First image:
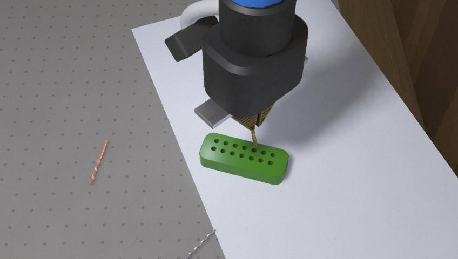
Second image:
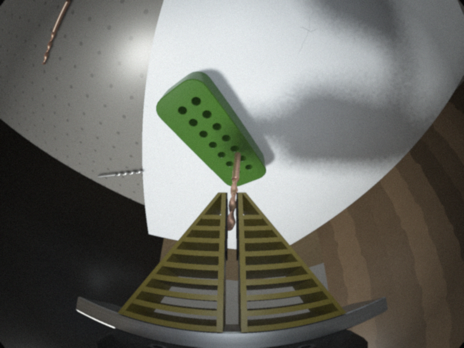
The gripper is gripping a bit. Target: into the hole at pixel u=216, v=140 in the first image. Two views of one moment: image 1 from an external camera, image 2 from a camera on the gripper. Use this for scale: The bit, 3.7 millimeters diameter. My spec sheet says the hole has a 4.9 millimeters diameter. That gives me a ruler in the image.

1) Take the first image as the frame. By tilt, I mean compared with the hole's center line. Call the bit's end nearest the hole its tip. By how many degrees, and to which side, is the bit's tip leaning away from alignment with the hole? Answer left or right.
9.1 degrees, right
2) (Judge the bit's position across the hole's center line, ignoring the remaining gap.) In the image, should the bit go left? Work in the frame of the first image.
Yes
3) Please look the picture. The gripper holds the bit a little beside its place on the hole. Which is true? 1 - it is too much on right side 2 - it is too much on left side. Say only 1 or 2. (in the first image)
1
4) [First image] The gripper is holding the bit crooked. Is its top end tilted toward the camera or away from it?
away
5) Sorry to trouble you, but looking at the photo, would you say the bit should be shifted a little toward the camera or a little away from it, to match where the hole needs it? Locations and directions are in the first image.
away
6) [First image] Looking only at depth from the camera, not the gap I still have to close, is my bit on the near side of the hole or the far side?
It's on the near side.
